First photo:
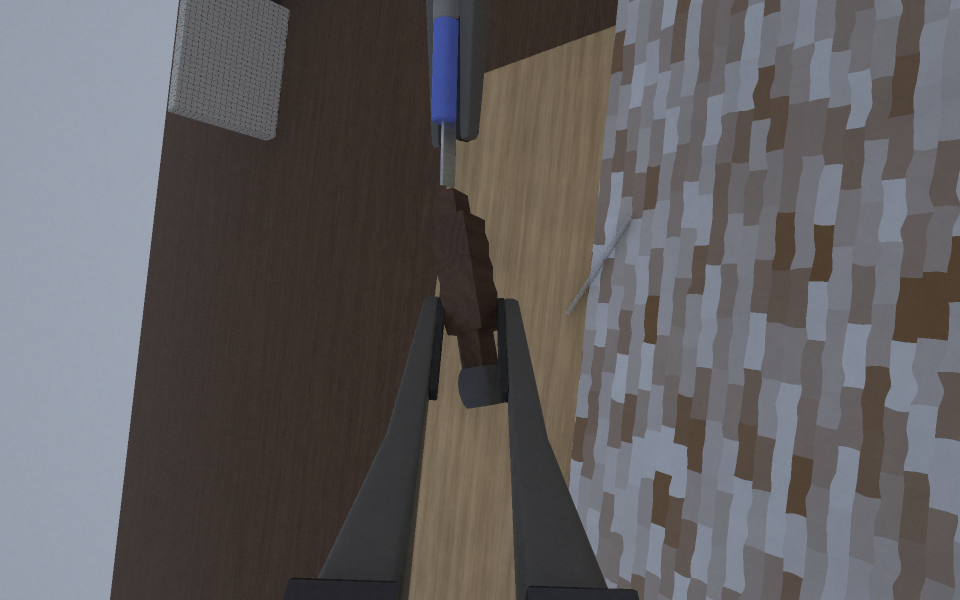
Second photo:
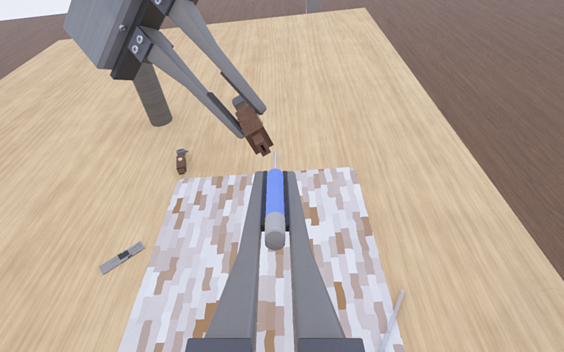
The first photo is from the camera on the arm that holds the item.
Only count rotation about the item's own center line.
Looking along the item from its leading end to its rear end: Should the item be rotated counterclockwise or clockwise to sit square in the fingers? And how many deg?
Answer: Counterclockwise, 29°
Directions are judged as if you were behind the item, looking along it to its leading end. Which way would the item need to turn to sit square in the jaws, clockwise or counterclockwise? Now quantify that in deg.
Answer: Clockwise, 29°
